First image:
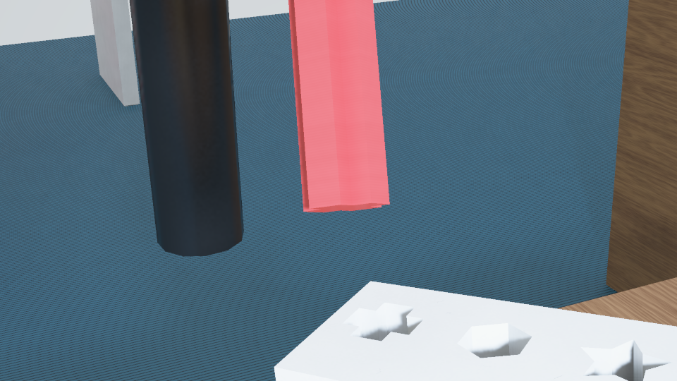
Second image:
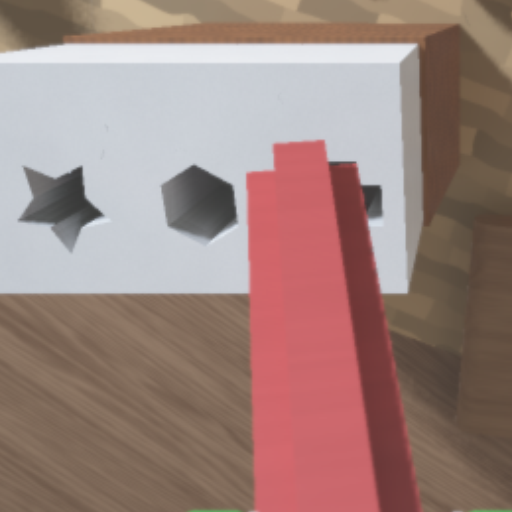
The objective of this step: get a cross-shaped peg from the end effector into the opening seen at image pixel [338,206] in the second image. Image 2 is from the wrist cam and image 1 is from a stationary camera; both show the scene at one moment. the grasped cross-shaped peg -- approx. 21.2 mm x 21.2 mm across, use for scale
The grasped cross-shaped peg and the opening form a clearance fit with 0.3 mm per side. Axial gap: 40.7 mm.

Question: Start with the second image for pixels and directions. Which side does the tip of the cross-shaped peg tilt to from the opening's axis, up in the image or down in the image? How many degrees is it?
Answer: up, 22.2°
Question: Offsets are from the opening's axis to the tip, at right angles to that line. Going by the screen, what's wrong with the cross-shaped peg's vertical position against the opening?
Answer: It's high
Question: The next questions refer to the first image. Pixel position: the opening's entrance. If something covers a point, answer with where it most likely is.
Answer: (383, 321)
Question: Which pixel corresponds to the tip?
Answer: (346, 207)
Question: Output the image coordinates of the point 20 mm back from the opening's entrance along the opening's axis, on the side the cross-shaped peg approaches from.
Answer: (377, 258)
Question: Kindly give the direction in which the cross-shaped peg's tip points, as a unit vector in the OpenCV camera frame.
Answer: [0.08, 0.99, -0.10]
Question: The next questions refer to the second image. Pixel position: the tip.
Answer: (305, 188)
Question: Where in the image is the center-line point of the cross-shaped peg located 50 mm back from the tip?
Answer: (324, 372)
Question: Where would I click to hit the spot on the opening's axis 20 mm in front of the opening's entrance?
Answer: (325, 227)
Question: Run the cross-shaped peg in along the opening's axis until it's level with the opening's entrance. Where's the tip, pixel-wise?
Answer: (336, 151)
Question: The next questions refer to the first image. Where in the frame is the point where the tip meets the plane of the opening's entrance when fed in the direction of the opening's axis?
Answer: (360, 342)
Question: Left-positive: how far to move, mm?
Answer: -7 mm
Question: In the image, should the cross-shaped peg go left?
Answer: No
